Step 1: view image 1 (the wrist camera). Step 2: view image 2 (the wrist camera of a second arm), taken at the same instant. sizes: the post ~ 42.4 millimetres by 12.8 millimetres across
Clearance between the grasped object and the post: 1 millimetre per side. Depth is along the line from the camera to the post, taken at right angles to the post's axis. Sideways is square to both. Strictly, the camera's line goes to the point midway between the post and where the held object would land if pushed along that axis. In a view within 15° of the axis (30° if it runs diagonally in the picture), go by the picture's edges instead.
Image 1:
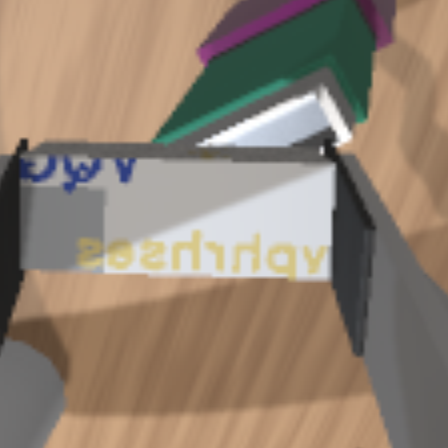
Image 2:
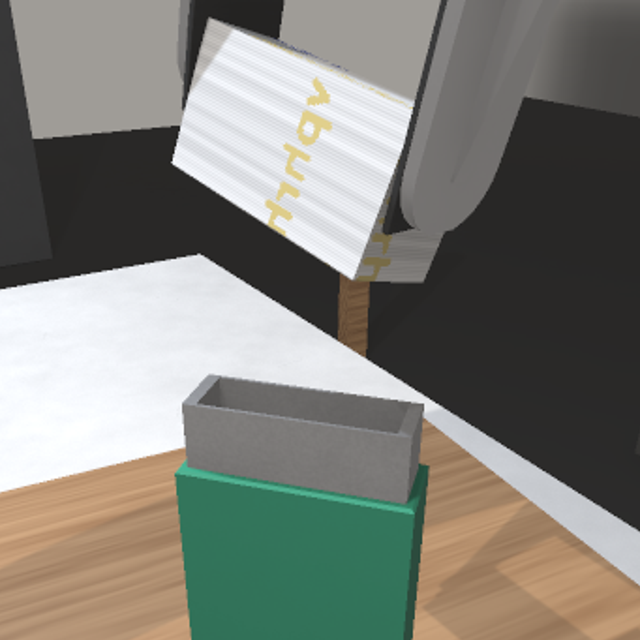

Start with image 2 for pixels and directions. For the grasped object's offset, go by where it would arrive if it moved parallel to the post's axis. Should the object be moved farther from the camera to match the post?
No
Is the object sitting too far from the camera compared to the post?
Yes
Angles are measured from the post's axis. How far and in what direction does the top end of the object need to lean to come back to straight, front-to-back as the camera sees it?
2° toward the camera
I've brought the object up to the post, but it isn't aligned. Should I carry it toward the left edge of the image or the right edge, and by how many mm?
The right edge, 2.0 mm
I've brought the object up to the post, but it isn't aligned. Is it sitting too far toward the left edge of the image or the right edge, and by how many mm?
The left edge, 2.0 mm
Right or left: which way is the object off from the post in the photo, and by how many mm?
Left, 2.0 mm
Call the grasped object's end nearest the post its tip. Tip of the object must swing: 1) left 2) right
2
